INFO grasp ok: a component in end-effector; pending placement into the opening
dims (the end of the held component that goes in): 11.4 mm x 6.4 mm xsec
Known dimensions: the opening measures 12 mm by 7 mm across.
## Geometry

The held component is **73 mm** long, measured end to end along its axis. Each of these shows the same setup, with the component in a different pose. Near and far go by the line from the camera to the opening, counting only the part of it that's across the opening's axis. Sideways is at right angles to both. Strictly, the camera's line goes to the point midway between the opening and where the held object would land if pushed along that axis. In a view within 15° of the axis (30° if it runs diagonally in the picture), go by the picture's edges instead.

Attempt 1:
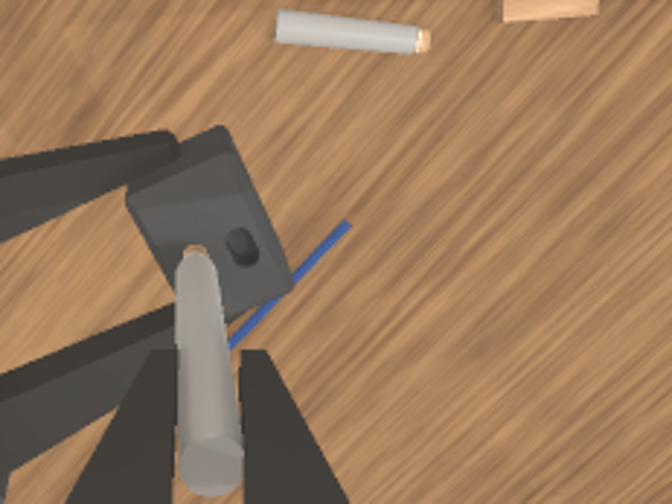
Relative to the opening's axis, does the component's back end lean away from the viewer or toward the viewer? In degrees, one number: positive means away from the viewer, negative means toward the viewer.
2
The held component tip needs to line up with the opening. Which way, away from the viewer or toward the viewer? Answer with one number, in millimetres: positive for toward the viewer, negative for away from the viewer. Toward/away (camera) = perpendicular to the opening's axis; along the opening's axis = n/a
1.3
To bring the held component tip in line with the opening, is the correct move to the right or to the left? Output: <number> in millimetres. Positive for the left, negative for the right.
-13.0
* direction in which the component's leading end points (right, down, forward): [-0.05, -0.49, 0.87]
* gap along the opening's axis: 0.5 mm

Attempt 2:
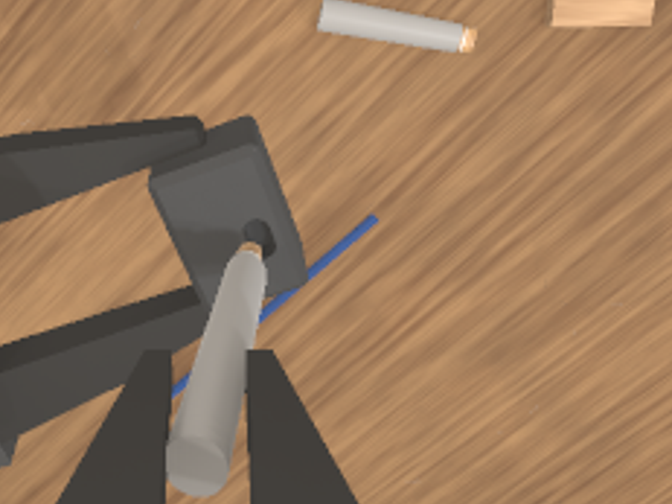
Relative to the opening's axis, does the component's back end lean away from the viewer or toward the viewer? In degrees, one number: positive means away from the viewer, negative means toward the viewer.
0
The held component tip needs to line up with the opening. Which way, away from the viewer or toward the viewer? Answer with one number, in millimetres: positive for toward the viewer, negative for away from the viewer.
2.9
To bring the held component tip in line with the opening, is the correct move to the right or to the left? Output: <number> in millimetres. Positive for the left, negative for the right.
-3.0
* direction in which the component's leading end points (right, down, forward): [0.19, -0.51, 0.84]
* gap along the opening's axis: 5.5 mm

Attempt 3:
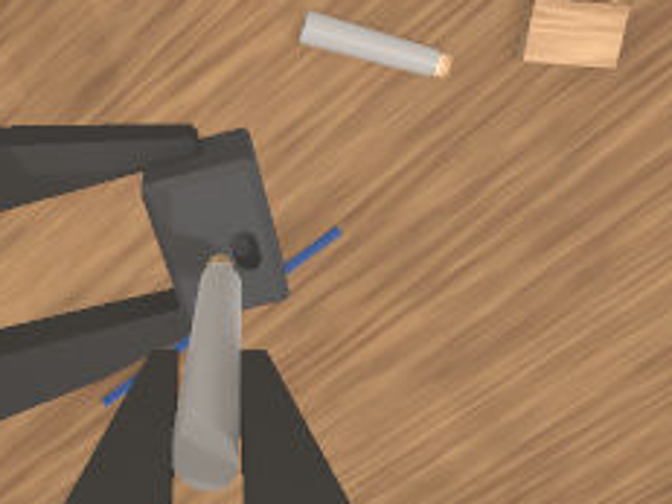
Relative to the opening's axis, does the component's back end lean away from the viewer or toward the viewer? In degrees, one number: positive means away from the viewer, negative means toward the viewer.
-5
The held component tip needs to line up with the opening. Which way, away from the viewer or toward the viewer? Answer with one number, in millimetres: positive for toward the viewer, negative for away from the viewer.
2.2
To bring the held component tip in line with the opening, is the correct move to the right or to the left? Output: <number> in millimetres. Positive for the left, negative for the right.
-6.9
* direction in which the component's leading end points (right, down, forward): [0.07, -0.43, 0.90]
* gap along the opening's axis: 5.9 mm

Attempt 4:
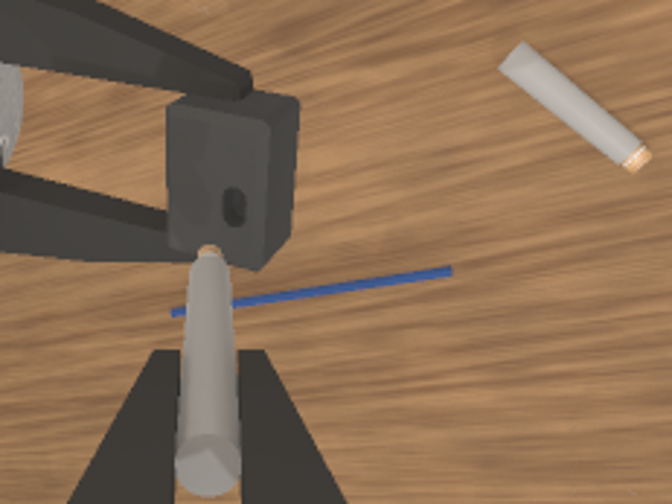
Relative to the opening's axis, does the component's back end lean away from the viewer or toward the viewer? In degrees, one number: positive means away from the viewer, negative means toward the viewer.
-18
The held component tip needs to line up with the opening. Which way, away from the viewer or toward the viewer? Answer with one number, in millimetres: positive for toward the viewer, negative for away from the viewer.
7.1
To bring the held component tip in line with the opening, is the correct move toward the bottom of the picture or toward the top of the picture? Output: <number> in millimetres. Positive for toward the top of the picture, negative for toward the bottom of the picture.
6.0
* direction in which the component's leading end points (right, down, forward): [0.02, -0.49, 0.87]
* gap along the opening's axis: 14.7 mm

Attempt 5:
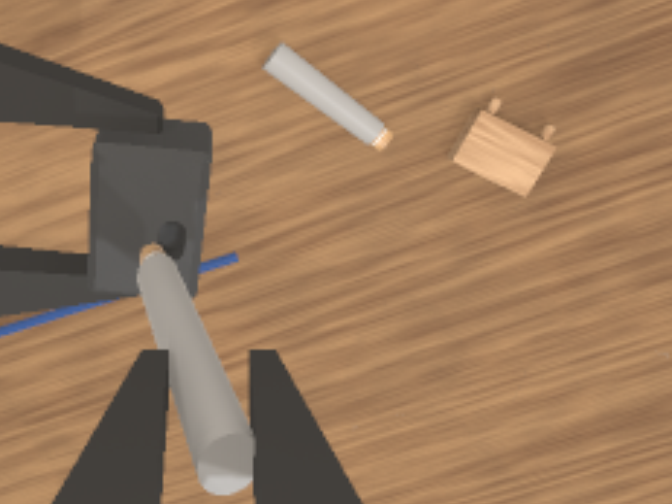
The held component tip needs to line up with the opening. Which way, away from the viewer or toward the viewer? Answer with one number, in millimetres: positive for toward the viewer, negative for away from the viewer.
2.6
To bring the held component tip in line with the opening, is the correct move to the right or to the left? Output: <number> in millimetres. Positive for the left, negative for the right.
-4.6
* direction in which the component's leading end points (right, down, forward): [-0.25, -0.50, 0.83]
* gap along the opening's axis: 7.2 mm

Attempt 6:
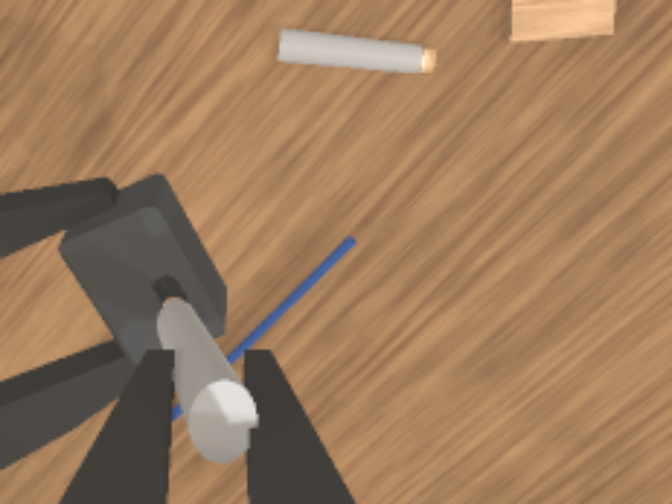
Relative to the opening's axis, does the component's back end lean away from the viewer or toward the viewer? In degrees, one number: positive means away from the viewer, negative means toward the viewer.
-21
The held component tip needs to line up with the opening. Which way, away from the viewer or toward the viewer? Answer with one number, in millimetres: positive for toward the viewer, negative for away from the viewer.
2.3
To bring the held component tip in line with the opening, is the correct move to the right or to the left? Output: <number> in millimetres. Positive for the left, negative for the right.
1.7
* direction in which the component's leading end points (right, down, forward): [-0.15, -0.17, 0.97]
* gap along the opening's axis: 7.3 mm

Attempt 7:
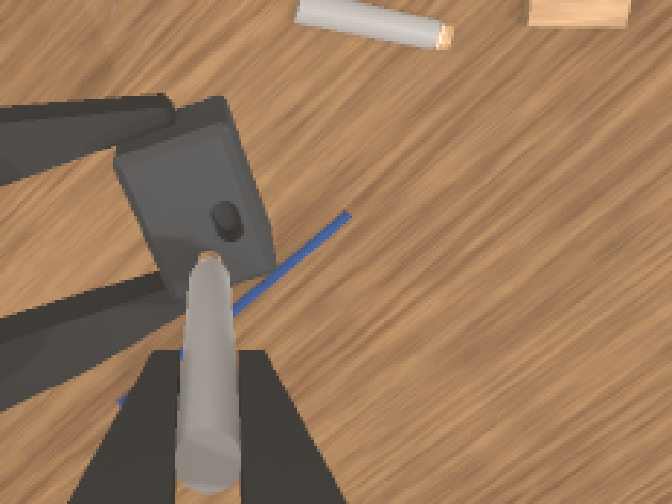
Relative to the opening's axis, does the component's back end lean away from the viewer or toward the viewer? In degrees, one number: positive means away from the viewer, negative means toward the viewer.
-2
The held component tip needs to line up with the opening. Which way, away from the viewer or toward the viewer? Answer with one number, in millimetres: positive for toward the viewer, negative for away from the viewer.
12.7
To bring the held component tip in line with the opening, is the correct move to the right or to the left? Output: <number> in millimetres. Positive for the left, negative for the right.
-5.2
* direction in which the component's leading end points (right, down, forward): [0.02, -0.45, 0.89]
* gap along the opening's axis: 1.6 mm

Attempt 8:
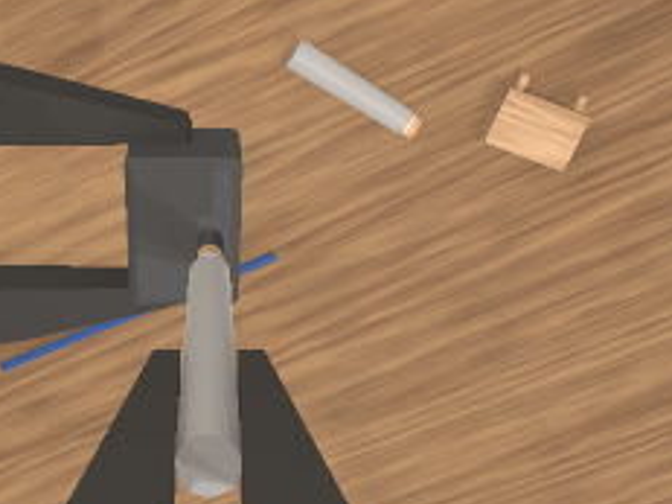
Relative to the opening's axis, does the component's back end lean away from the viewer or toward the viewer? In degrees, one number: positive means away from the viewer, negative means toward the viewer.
0
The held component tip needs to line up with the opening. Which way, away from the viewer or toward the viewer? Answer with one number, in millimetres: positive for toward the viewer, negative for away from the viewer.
0.0
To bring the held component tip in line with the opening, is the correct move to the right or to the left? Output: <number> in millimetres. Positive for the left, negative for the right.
0.0
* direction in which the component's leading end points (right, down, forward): [0.02, -0.49, 0.87]
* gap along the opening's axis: 7.4 mm
